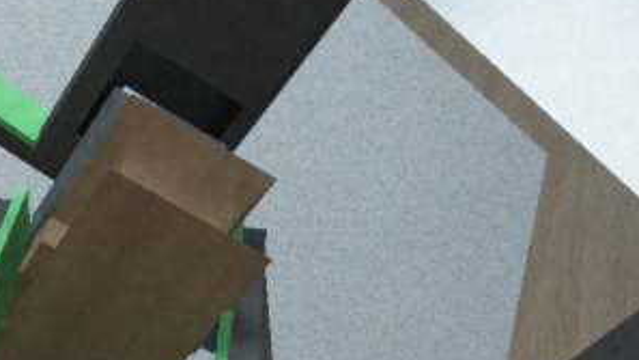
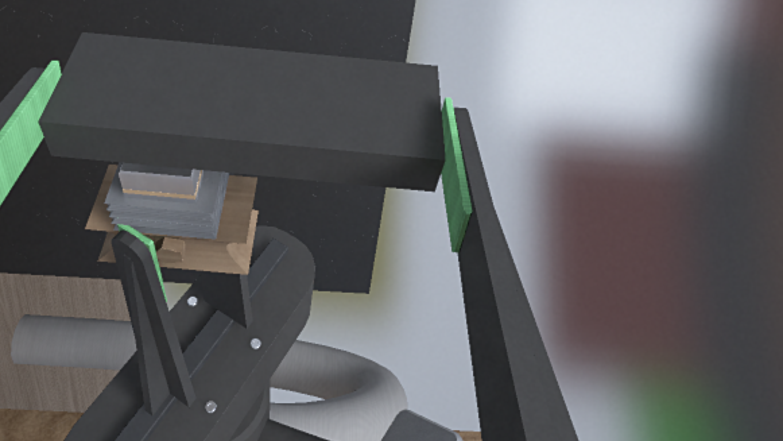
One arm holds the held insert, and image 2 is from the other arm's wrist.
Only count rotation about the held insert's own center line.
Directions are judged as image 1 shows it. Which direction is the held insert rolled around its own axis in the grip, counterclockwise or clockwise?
Clockwise

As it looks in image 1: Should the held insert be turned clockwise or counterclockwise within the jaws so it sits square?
Counterclockwise
